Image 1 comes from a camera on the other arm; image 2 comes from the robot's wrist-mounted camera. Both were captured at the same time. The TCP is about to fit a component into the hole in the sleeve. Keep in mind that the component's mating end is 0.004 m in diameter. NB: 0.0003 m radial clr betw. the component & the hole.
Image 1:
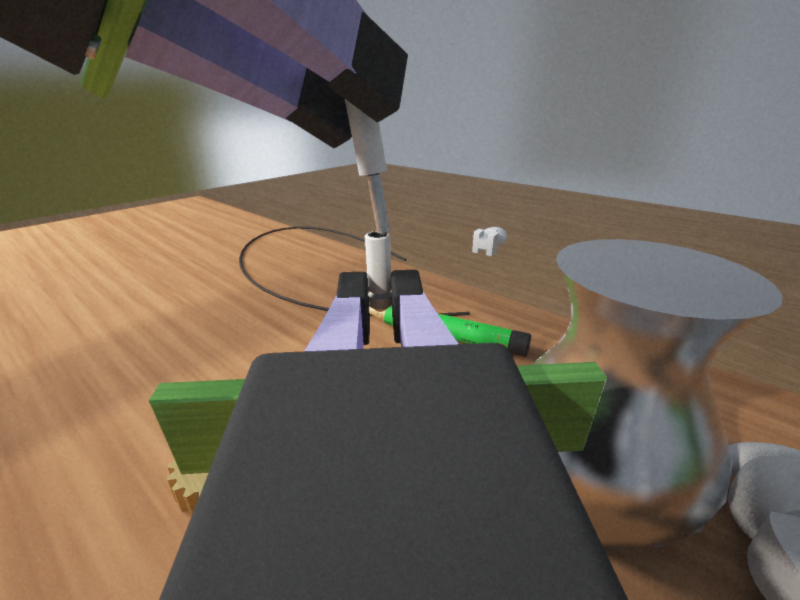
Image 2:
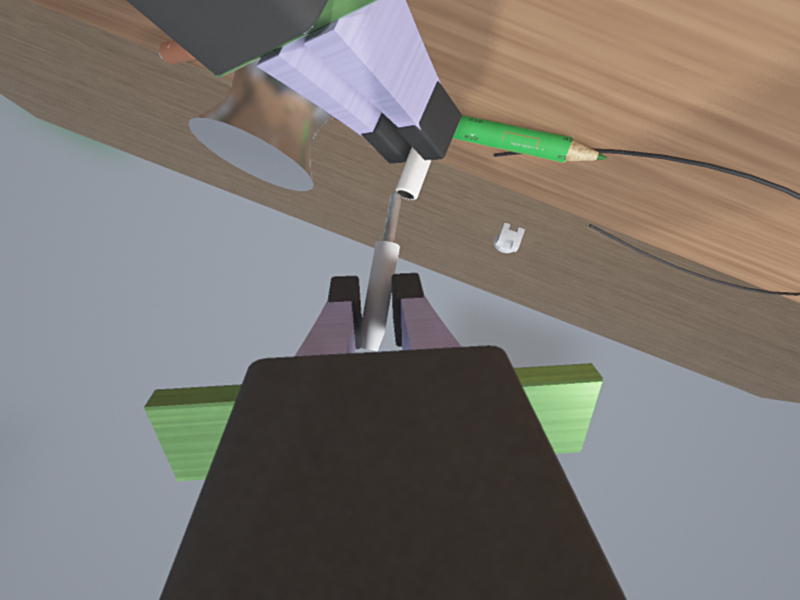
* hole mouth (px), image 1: [377, 234]
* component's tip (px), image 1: [383, 233]
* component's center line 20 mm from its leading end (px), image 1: [372, 165]
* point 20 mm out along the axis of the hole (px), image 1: [374, 168]
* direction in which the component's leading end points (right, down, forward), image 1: [0.16, 0.92, 0.35]
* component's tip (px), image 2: [396, 194]
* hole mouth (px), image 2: [405, 194]
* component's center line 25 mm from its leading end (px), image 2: [384, 264]
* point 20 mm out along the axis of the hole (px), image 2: [385, 248]
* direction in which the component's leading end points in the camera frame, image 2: [0.16, -0.98, 0.13]
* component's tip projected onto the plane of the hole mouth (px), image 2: [397, 191]
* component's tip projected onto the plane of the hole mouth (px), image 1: [384, 236]

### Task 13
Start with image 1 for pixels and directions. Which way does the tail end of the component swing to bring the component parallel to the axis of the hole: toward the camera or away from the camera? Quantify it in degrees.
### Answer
7° toward

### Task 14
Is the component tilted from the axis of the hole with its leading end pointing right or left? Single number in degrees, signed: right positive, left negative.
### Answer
+8

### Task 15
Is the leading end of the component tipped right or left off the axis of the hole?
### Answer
right

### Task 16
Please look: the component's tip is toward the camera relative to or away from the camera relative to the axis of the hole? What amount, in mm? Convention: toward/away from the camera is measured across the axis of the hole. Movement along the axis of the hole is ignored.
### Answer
2 mm toward

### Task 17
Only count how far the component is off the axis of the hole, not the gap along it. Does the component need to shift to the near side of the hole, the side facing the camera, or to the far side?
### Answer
far

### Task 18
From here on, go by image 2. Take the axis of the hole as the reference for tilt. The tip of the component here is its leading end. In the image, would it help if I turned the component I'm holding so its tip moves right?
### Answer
Yes
